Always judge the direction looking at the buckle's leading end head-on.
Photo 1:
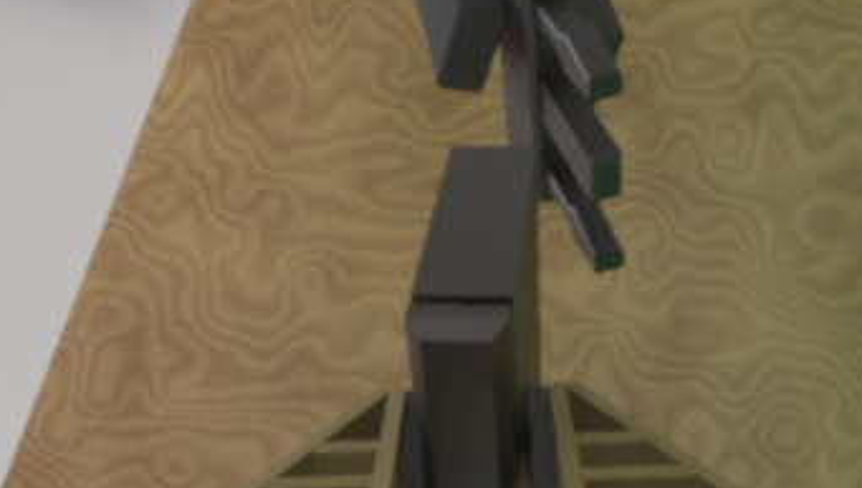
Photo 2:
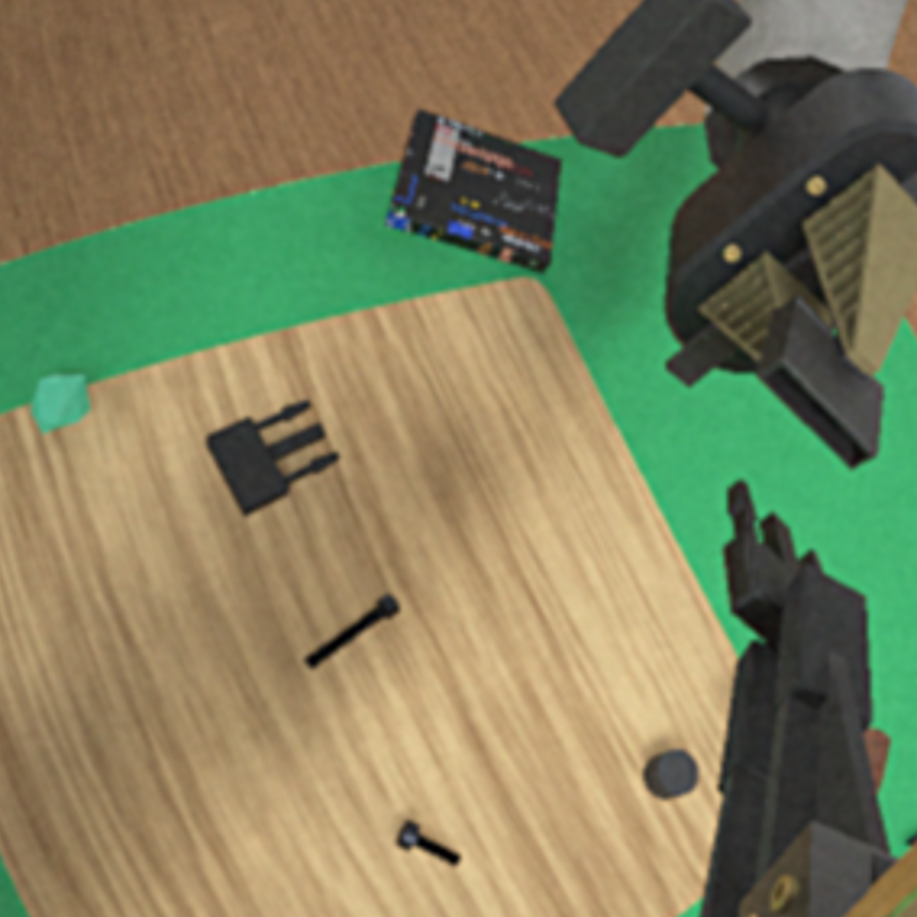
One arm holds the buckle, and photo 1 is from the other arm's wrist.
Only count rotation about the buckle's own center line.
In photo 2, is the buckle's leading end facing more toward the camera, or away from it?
Away
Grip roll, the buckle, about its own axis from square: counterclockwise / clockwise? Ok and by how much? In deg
Counterclockwise, 21°
